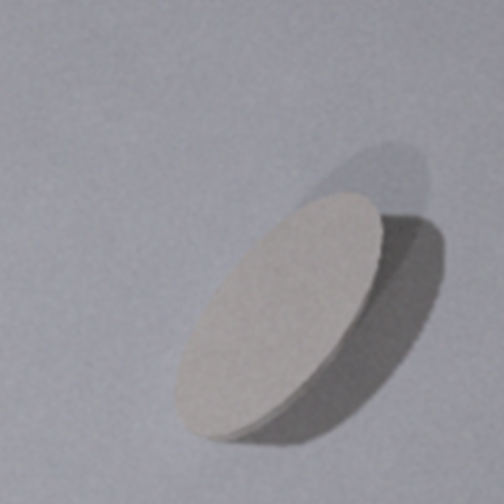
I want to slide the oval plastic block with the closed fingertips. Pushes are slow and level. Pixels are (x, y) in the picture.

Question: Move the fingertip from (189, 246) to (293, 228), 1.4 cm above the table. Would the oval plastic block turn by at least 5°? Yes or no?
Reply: Yes
